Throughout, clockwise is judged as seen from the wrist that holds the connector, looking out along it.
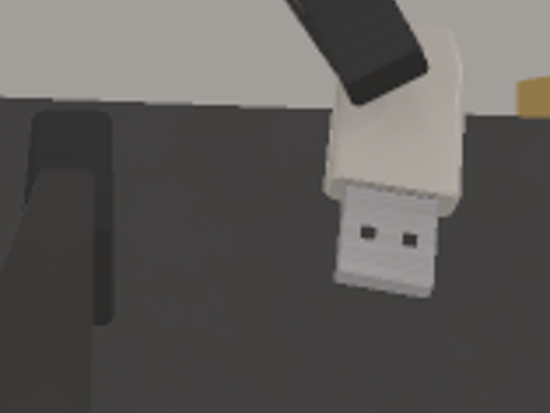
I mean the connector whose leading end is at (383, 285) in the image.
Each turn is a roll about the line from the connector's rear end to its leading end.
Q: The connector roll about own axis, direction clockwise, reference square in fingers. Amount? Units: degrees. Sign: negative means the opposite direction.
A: -17
